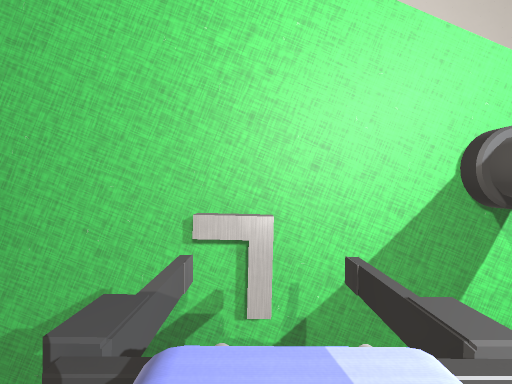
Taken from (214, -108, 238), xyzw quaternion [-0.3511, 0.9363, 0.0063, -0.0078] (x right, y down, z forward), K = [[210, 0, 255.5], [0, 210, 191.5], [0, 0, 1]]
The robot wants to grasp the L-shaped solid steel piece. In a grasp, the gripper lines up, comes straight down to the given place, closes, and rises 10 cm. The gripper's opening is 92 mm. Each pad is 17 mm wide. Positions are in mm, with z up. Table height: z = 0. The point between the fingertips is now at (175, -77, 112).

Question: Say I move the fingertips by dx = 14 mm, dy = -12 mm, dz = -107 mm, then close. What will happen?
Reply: A finger hits the L-shaped solid steel piece on the way in.
